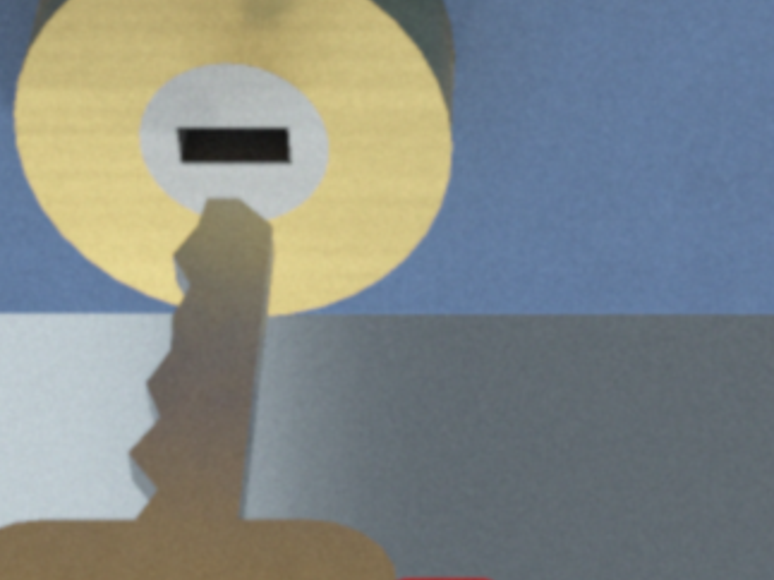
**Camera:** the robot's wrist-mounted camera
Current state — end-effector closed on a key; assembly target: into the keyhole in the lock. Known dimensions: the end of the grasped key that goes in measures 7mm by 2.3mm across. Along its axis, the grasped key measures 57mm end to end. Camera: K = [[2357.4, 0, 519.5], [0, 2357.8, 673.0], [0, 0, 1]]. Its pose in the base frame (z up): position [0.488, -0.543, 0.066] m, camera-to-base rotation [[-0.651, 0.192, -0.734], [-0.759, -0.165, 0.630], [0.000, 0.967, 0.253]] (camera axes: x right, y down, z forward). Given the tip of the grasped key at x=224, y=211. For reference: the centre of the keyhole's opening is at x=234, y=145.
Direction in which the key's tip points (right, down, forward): [0.00, -0.74, 0.68]
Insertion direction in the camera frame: [0.00, -0.74, 0.68]
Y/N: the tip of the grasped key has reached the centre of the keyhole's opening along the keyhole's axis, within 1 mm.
No
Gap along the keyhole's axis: 7.5 mm
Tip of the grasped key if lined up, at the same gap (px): x=225, y=210
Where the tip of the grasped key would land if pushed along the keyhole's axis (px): x=233, y=146
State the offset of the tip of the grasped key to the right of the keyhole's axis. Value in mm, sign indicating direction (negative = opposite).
-0.1
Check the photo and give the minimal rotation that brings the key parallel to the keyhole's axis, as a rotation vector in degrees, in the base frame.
[0, 0, 0]
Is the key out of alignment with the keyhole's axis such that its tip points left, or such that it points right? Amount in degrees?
0.0 degrees
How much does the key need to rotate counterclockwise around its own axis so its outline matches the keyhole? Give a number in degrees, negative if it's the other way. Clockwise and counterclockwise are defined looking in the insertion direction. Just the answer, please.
0.0
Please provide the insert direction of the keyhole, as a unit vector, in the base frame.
[-0.64, 0.55, -0.54]
